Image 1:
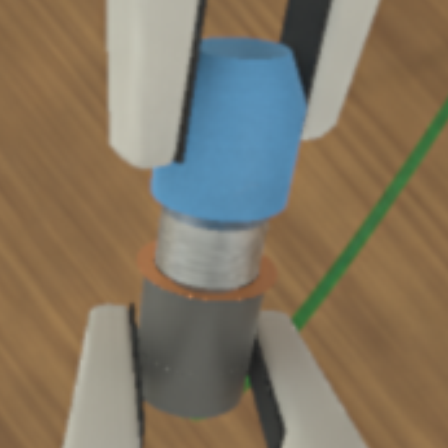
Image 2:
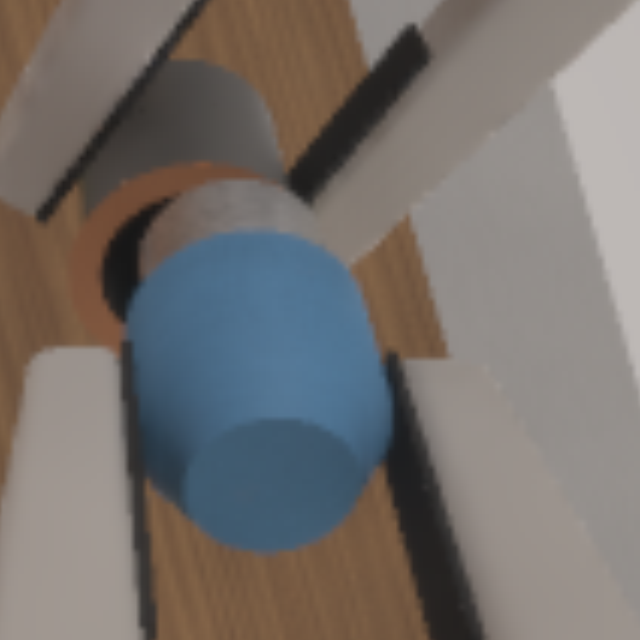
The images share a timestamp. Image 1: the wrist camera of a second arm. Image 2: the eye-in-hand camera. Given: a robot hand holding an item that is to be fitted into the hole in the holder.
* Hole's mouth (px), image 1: [206, 265]
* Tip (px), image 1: [204, 276]
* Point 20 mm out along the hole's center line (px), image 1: [225, 145]
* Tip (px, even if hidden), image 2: [228, 244]
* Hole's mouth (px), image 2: [193, 272]
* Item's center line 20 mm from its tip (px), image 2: [251, 373]
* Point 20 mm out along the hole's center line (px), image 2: [211, 402]
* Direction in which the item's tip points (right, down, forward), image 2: [0.07, -0.60, 0.80]
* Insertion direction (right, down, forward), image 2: [0.07, -0.60, 0.80]
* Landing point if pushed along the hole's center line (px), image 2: [228, 243]
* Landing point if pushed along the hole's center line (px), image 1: [204, 277]
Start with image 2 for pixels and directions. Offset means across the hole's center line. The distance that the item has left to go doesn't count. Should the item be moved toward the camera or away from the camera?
away from the camera
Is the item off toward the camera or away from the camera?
toward the camera
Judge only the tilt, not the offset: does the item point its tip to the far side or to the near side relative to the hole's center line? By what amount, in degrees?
0 degrees
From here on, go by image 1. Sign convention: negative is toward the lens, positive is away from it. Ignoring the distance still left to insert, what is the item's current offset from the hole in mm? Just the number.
-4
